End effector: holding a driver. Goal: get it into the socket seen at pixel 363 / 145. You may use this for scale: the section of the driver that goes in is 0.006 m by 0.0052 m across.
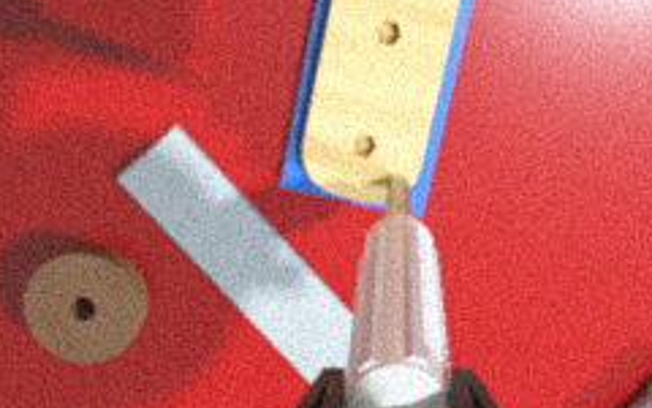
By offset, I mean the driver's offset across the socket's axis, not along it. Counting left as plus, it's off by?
-8.8 mm
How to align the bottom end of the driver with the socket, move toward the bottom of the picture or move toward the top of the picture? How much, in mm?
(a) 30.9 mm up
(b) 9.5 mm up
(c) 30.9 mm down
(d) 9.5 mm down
b
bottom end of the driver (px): (399, 185)
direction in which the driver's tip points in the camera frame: [-0.01, -0.23, 0.97]
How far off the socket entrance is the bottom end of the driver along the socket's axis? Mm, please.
Unclear when looking along the axis: roughly 0 to 24 mm. A look from the side would settle it.
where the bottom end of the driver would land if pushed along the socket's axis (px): (399, 182)
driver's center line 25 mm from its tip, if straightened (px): (398, 214)
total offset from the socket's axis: 13.0 mm
